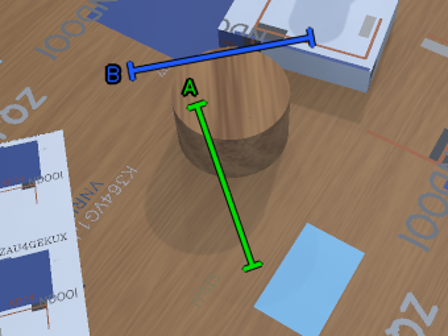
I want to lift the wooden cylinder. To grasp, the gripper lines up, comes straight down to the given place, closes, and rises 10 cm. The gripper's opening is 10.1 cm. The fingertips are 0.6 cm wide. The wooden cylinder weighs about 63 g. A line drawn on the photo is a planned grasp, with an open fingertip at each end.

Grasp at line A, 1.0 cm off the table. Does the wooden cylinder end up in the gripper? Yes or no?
No
